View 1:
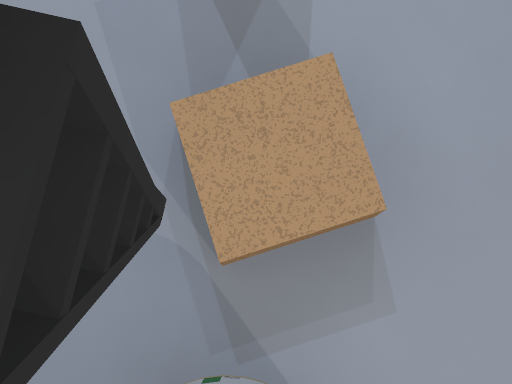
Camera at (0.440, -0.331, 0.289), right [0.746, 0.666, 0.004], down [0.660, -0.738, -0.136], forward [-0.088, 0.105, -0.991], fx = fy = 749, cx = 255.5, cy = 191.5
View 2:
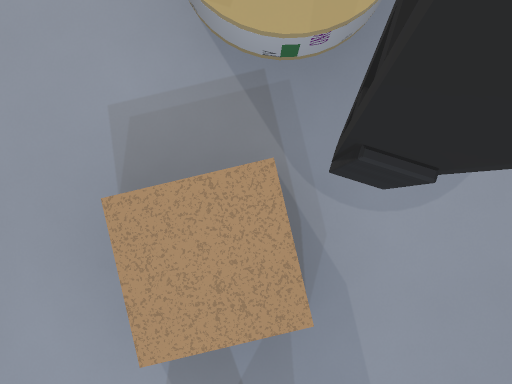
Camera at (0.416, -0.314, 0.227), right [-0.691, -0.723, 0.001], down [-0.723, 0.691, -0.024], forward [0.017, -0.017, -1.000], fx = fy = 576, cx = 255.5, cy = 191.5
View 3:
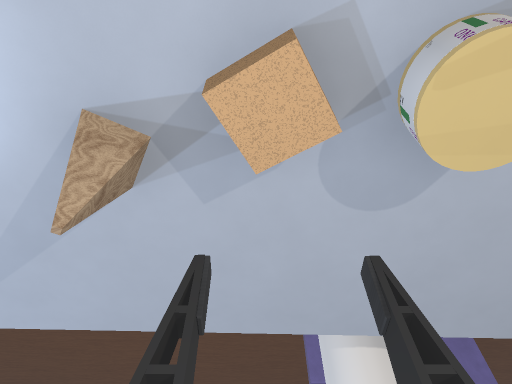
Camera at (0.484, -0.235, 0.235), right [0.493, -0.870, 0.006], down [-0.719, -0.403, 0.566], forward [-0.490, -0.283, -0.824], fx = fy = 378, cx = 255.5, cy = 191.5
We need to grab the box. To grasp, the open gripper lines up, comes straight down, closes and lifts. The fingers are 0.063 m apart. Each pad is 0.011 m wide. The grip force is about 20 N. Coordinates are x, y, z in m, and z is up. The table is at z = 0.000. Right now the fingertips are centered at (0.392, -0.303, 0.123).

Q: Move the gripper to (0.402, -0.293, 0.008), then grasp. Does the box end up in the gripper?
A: No

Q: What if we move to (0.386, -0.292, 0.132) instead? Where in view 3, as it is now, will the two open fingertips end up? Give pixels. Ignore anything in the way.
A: (177, 280) and (336, 281)

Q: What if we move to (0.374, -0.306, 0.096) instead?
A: (206, 248) and (332, 248)
